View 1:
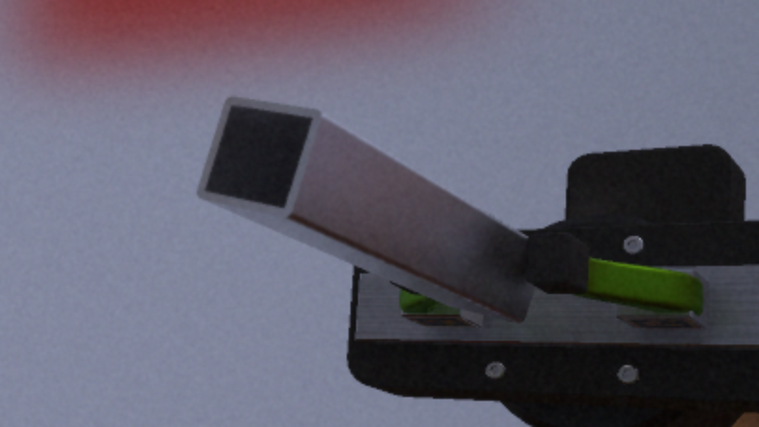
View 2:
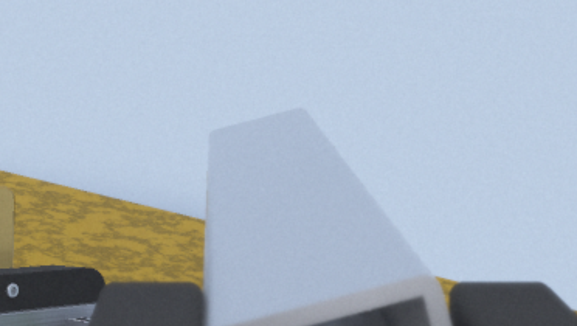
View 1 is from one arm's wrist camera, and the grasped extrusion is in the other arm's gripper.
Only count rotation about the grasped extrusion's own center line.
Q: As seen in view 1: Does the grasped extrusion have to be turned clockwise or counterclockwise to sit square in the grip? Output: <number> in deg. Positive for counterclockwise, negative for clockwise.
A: +14.6
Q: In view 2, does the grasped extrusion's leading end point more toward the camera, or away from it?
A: away
